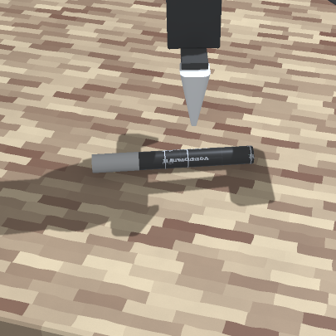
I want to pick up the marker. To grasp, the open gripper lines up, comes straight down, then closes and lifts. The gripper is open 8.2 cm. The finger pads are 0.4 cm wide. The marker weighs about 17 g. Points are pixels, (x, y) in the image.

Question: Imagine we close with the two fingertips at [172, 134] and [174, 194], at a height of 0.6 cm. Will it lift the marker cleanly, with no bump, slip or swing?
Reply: Yes
